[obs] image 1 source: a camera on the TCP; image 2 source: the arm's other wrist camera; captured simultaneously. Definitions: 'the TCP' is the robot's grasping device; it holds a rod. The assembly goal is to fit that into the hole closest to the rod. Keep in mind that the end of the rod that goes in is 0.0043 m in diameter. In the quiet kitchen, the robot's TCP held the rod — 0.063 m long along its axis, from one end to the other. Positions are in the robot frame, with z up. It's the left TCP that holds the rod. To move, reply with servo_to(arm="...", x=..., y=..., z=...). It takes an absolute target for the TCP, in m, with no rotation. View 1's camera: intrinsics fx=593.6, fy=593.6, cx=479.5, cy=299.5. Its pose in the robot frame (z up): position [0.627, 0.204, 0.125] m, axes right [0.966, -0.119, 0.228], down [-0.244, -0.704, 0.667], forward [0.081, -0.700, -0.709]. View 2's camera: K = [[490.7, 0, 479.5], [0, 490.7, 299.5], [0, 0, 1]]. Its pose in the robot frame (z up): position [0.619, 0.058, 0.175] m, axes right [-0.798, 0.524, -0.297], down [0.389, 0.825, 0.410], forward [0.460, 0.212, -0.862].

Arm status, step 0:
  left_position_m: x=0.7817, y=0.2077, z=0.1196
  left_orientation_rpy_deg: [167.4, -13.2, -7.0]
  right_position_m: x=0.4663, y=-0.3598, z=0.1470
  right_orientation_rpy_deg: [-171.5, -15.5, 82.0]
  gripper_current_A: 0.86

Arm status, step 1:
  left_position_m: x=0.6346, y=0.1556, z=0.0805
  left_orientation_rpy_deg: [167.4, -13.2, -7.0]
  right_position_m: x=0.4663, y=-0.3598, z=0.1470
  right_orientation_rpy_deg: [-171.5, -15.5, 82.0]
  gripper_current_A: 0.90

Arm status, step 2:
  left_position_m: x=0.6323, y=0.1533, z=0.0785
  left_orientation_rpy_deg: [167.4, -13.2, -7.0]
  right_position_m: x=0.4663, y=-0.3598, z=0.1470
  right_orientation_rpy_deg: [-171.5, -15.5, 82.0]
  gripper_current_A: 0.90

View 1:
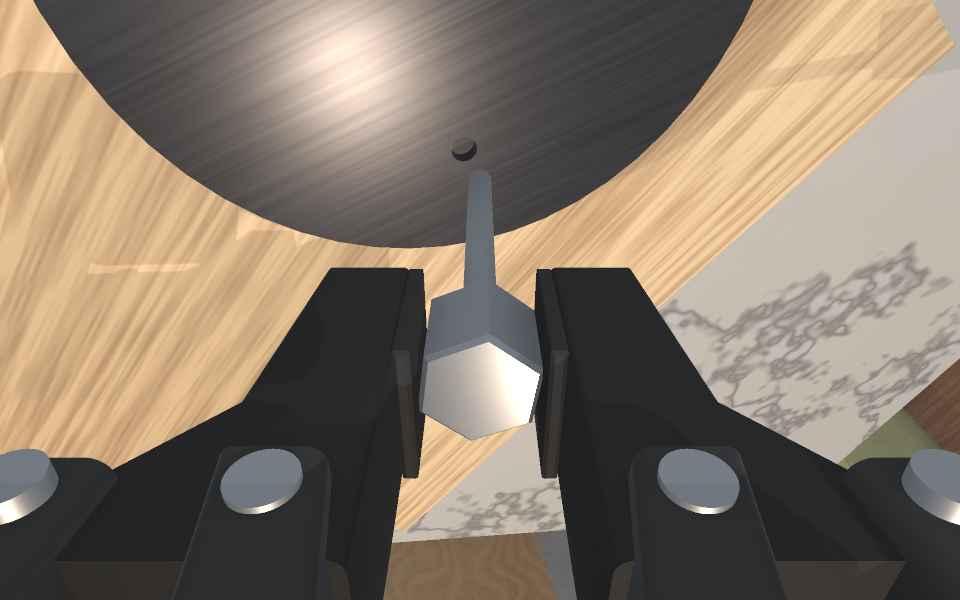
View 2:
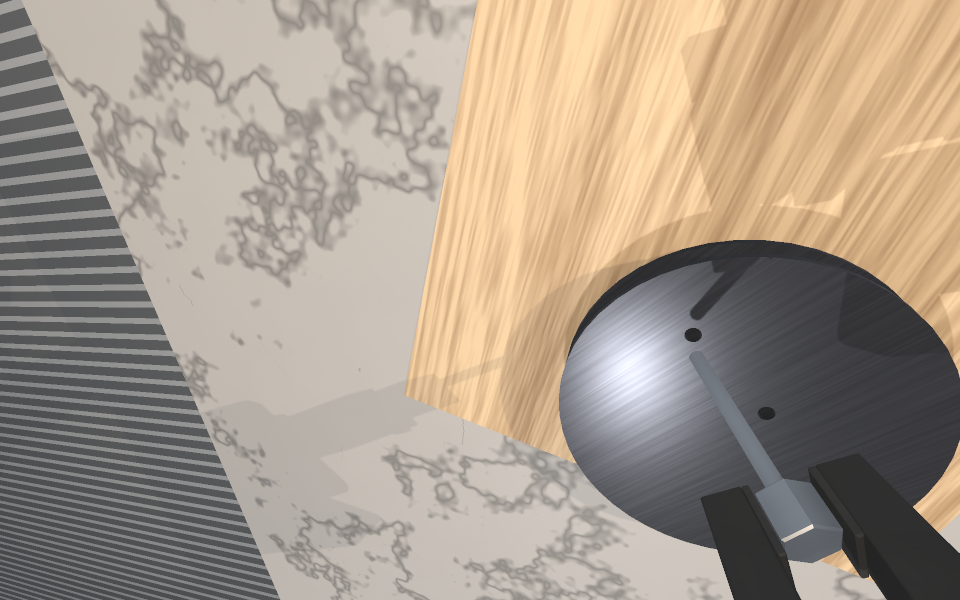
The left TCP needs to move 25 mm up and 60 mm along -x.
servo_to(arm="left", x=0.5723, y=0.1533, z=0.1035)

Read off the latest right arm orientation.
[-171.5, -15.5, 82.0]
